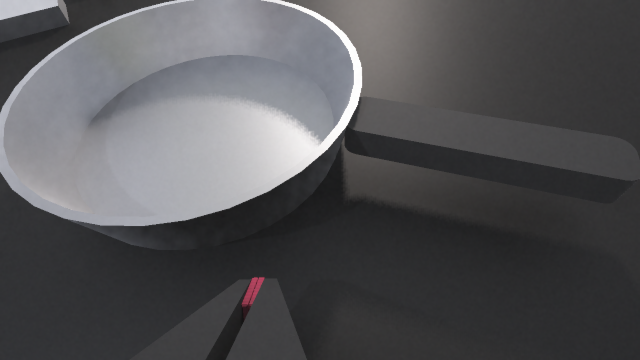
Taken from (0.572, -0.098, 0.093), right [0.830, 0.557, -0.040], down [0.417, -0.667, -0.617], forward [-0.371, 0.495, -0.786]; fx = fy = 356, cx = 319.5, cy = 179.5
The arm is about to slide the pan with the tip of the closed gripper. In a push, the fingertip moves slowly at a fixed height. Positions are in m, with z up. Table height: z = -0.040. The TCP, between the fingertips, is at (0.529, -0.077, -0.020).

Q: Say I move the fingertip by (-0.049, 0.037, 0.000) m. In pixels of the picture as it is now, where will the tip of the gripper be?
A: (229, 162)

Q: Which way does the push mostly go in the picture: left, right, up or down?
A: up

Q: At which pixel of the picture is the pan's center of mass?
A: (216, 118)

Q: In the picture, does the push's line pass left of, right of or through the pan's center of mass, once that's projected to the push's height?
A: Through it

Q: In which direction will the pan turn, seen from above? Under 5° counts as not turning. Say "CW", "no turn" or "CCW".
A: no turn

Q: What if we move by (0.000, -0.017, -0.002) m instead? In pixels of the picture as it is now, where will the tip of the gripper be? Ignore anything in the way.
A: (225, 345)
